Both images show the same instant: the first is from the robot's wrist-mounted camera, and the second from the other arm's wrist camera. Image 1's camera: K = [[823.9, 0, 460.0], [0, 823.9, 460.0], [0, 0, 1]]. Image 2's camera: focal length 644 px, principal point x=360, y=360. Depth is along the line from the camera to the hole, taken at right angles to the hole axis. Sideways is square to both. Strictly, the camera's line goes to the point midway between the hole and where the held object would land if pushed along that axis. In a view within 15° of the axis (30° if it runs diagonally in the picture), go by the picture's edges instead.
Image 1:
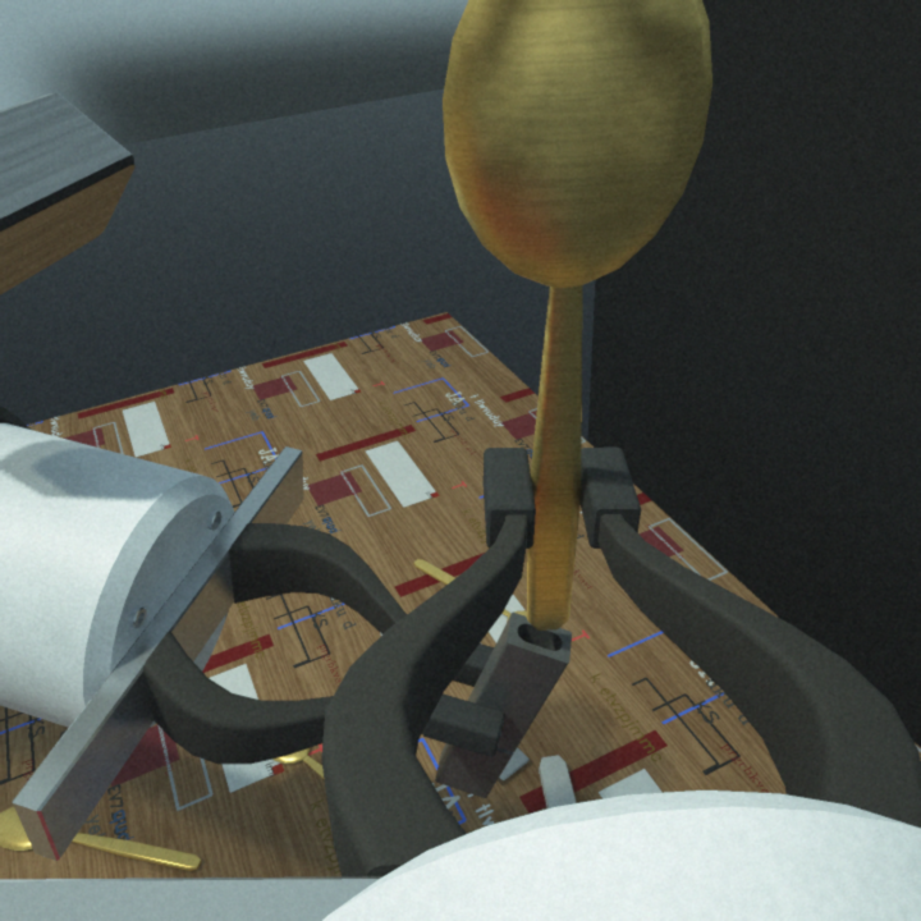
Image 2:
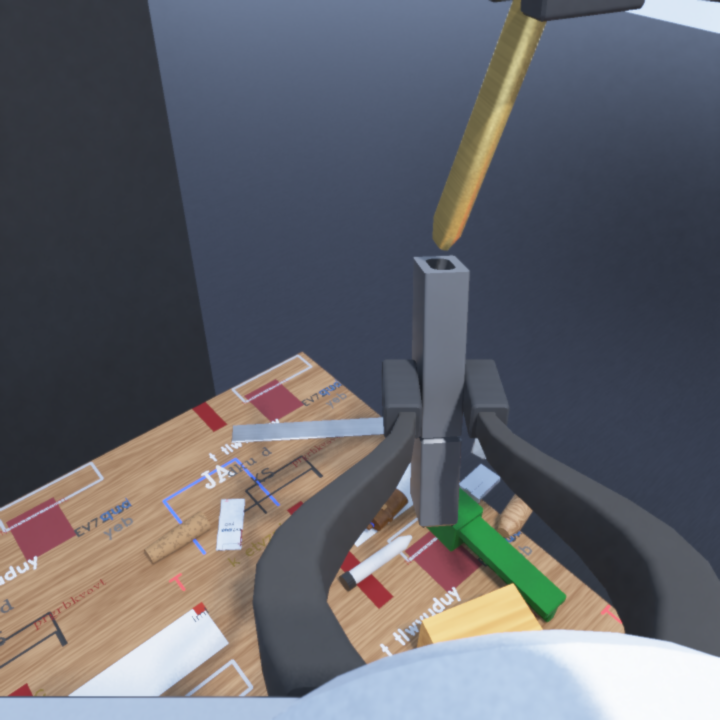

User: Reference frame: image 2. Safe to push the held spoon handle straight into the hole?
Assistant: No. Tilt the held spoon handle's tail end 18° left and 14° away from the camera, pivoting on its leading end. Turn it 13° clockwise, as seen from its tail end. Then push it straight in.
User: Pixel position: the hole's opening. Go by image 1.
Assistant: x=540, y=637
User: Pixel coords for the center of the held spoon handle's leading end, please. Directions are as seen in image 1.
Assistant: x=547, y=625
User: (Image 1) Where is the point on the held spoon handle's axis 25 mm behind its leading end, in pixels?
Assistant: x=551, y=562
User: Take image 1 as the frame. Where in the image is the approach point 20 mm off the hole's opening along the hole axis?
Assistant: x=573, y=576
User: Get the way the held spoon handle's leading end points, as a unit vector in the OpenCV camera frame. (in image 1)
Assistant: [0.06, 0.63, 0.78]
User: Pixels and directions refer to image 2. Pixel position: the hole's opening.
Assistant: x=440, y=264
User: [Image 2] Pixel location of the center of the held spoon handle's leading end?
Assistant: x=440, y=243
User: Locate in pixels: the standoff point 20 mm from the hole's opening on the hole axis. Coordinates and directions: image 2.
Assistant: x=443, y=161
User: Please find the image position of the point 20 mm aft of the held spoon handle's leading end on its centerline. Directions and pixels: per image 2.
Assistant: x=476, y=148
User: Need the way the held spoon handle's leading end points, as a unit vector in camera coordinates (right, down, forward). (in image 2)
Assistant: [-0.26, 0.77, 0.59]
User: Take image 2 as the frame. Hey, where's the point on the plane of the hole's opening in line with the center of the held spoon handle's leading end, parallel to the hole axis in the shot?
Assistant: x=439, y=263
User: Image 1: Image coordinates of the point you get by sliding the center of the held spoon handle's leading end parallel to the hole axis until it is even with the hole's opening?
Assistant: x=541, y=637
